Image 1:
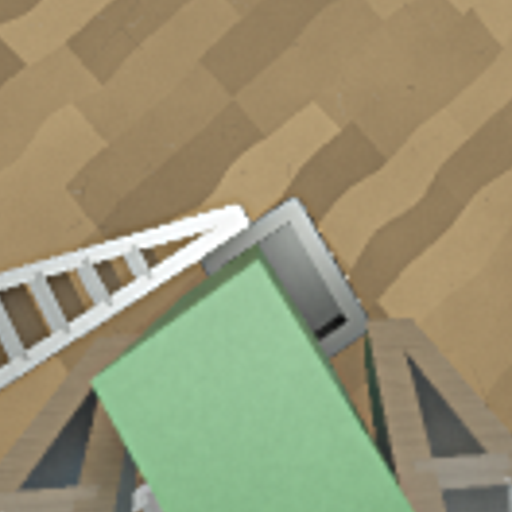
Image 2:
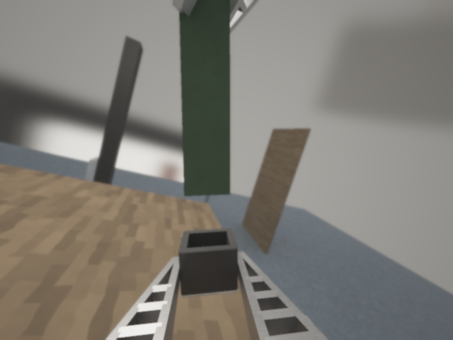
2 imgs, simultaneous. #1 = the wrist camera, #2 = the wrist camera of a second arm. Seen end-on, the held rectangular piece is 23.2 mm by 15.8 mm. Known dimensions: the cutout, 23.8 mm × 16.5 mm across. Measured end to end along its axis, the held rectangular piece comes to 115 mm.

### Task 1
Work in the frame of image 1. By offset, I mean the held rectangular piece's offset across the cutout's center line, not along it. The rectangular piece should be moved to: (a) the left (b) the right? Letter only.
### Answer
b

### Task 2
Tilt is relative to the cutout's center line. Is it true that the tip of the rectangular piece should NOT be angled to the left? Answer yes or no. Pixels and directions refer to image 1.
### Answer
yes

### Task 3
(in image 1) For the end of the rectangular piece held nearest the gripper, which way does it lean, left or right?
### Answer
right

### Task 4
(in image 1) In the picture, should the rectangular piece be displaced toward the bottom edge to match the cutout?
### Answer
No

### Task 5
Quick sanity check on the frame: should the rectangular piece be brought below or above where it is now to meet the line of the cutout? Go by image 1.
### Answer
Above

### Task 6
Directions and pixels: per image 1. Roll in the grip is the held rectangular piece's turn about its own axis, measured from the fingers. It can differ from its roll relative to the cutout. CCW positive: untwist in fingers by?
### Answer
-32°

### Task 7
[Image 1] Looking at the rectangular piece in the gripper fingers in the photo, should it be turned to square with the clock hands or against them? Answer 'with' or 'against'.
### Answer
with
